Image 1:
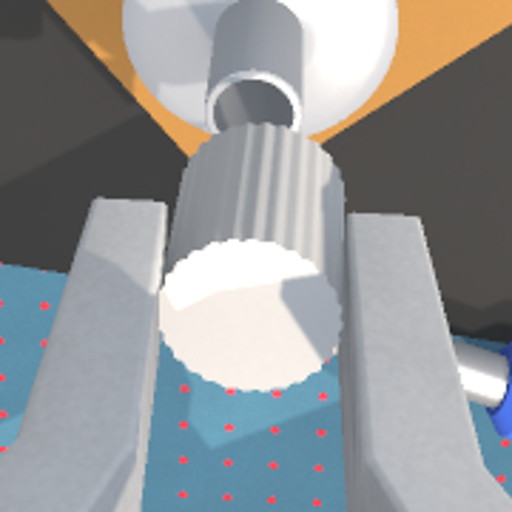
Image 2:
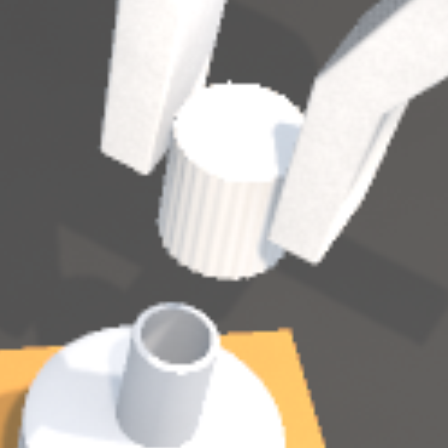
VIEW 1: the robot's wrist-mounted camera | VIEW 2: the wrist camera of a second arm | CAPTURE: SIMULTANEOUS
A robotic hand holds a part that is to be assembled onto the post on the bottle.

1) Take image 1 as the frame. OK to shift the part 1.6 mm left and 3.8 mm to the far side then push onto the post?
Not yet. Tilt the part's tail end 2° right, pivoting on its leading end. Then make that move, and slide it straight on.
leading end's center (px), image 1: [262, 193]
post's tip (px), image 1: [253, 114]
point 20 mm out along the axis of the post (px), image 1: [246, 219]
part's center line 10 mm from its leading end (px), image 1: [255, 255]
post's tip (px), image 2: [176, 336]
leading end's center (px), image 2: [223, 229]
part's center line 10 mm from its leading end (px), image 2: [233, 178]
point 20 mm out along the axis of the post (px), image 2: [198, 243]
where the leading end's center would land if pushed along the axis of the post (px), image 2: [199, 324]
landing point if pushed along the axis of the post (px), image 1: [268, 88]
